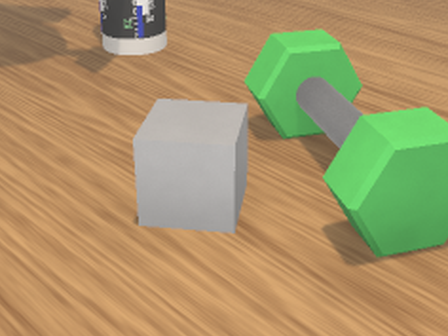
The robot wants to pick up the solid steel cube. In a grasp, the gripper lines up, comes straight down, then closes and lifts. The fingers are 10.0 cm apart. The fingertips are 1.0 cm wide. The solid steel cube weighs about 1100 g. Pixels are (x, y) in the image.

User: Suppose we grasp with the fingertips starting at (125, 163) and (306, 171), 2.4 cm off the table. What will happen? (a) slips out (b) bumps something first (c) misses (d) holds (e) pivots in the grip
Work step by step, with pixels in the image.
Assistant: Way in: clear.
The fingers overlap it by 2.8 cm from their tips.
Width at the pads: 5.1 cm
Once gripped, the pads press on it head-on.
Weight: about 1100 g
Center of mass: (194, 163), 0.0 cm horizontally from the middle of where it's gripped
The pads can hold that.
Answer: d
